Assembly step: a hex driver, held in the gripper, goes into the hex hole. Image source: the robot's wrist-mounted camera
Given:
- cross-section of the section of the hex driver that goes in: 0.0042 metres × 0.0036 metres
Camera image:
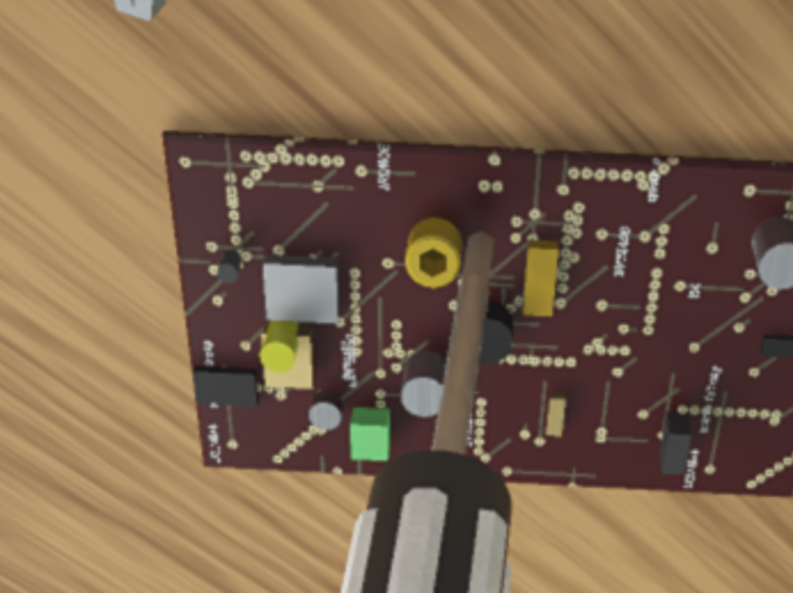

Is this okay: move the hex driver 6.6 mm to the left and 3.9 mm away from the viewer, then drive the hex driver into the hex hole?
No. Swing the hex driver's back end 3 degrees to the right and 10 degrees toward the viewer, pivoting on its tip. Then make that move, and guide it straight in.
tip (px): [481, 243]
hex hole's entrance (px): [432, 263]
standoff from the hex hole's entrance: 0.4 mm
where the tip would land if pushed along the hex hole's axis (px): [481, 241]
